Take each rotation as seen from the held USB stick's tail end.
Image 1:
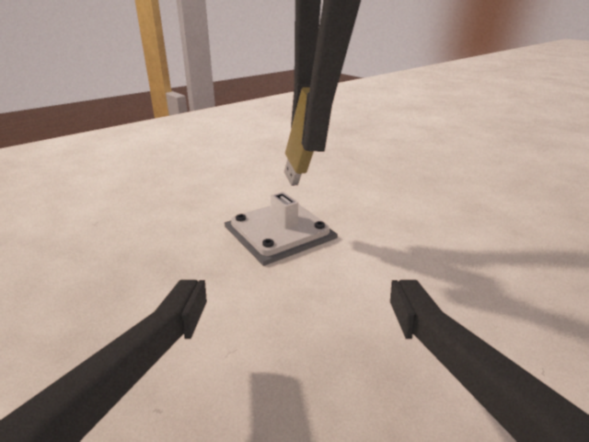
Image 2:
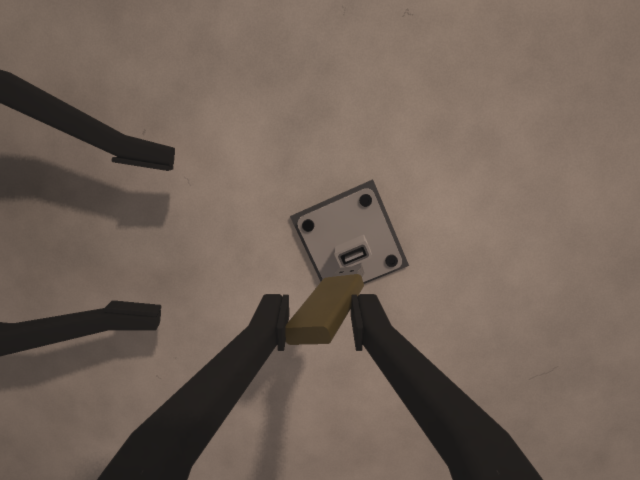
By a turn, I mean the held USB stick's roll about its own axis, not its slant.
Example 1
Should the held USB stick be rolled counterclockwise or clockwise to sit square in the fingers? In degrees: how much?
18° clockwise
